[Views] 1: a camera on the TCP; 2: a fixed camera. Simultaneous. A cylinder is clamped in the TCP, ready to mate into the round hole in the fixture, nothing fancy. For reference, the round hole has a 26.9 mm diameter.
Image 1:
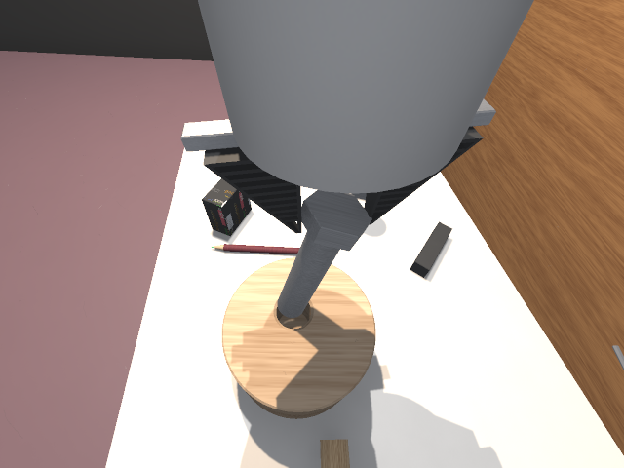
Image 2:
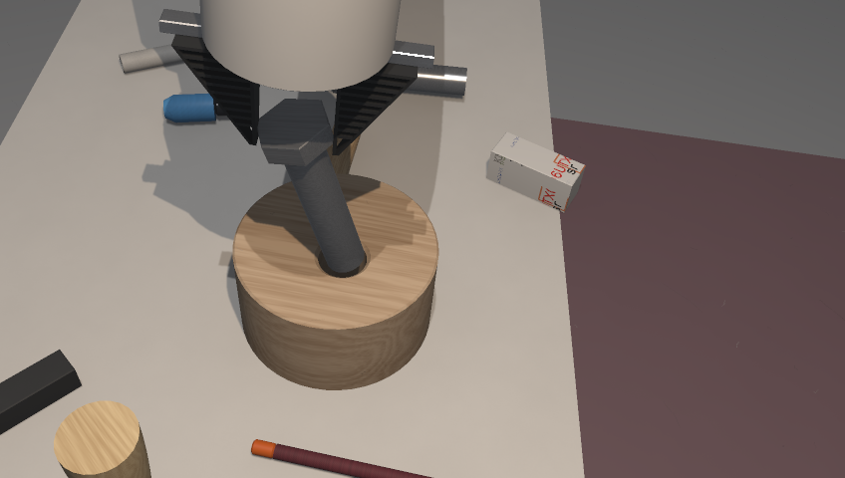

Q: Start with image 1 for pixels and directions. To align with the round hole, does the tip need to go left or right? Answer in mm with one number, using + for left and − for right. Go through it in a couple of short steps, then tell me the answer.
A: Tip at (290, 304), round hole at (293, 310)
Gap along the axis ≈ 3.7 mm
Pushed straight in, it lands at (290, 306)
Its miss has a component of 3.0 px left
Scale that way ≈ 1.31 px/mm
Offset = 3.0 / 1.31 = 2.3 mm
Answer: -2.3

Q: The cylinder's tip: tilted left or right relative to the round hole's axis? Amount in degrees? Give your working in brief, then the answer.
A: Tip at (290, 304)
50 mm back along its center line: (309, 267)
If it were straight, that would be at (291, 271)
The difference has a component of 18.8 px right
At about 1.61 px/mm, that's 18.8 / 1.61 = 11.7 mm
Its rear end leans asin(11.7 / 50) = 14° that way, so its tip points left
Answer: Left, 14°

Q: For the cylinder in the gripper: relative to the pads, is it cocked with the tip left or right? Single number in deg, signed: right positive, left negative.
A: -18

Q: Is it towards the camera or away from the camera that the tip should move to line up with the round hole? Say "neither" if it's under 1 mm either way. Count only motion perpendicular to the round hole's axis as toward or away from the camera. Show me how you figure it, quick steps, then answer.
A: Image 1: tip at (290, 304), round hole at (293, 310)
Image 2: tip at (345, 256), round hole at (342, 256)
Let g be the gap along the axis, d the offset away from image 1's camera, and s the offset to the right in image 1
s ≈ -2.3 mm
In image 1 it looks 4.1 mm out along the axis: 0.37 g + 0.93 d + 0.01 s = 4.1
In image 2 it looks -0.2 mm out along the axis: 0.64 g - 0.75 d + 0.15 s = -0.2
Solving: g = 3.7 mm, d = 3.0 mm
Answer: Towards

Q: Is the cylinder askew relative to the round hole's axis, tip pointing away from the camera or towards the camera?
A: Towards

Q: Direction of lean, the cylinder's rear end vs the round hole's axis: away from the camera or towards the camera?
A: Away

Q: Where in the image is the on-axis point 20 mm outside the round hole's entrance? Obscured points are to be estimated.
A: (294, 299)

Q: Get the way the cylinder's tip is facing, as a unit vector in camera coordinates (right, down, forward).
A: [-0.29, 0.65, 0.70]

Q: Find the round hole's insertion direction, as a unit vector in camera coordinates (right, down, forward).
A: [-0.06, 0.61, 0.79]

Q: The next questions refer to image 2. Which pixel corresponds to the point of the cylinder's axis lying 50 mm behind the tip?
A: (321, 196)

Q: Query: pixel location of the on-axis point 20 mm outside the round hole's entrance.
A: (342, 232)

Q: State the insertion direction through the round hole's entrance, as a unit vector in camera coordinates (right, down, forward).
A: [-0.08, 0.66, 0.75]

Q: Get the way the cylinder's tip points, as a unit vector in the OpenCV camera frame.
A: [0.17, 0.62, 0.77]

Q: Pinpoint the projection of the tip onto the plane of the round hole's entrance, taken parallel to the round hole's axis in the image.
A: (345, 261)
